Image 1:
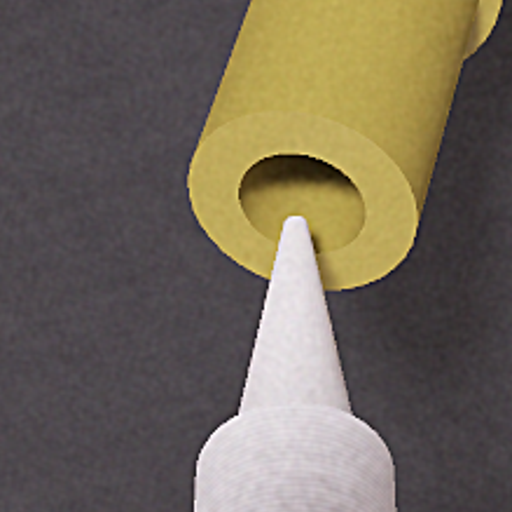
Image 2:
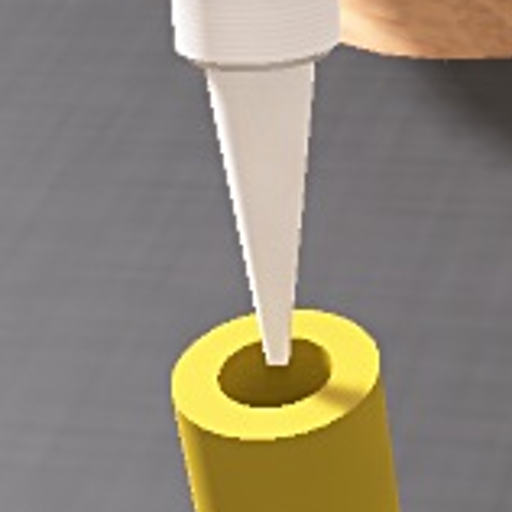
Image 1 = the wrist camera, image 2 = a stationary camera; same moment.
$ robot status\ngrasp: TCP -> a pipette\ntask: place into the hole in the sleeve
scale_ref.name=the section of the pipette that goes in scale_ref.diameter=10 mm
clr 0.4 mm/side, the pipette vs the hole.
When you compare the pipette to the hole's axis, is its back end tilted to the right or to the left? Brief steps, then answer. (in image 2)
Tip at [277, 361]
30 mm back along its center line: [258, 43]
If it were straight, that would be at [230, 78]
The difference has a component of 34.2 px to the right
At about 11.6 px/mm, that's 34.2 / 11.6 = 2.9 mm
Its back end leans asin(2.9 / 30) = 6° that way, so its tip points to the left
Final answer: right
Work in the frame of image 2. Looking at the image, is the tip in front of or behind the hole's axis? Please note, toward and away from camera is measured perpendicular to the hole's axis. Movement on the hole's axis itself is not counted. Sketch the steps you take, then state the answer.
Image 2: tip at [277, 361], hole at [275, 371]
Image 1: tip at [295, 226], hole at [302, 204]
Let g be the gap along the axis, d the offset away from image 2's camera, and s the offset to the right in image 2
s ≈ 0.4 mm
In image 2 it looks 0.9 mm out along the axis: 0.8 g + 0.6 d = 0.9
In image 1 it looks 1.8 mm out along the axis: 0.7 g - 0.65 d + 0.28 s = 1.8
Solving: g = 1.7 mm, d = -0.8 mm
Final answer: in front
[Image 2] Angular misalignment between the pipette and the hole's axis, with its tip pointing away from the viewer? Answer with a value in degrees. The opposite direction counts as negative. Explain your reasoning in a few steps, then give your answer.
If it were straight, the pipette would be seen about 54° from end-on
It's seen about 67° from end-on
Its back end leans 67 - 54 = 13° away from the viewer, so its tip points toward the viewer
Final answer: -13
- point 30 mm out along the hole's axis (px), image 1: [213, 479]
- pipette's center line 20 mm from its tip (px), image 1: [295, 385]
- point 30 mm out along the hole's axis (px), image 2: [227, 92]
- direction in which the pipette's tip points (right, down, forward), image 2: [0.04, 0.94, 0.35]
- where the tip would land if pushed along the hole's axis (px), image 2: [280, 375]
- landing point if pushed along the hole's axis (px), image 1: [300, 212]
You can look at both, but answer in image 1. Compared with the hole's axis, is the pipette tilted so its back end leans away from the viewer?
no
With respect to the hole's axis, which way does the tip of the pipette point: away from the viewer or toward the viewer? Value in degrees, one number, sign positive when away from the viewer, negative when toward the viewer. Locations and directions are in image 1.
10
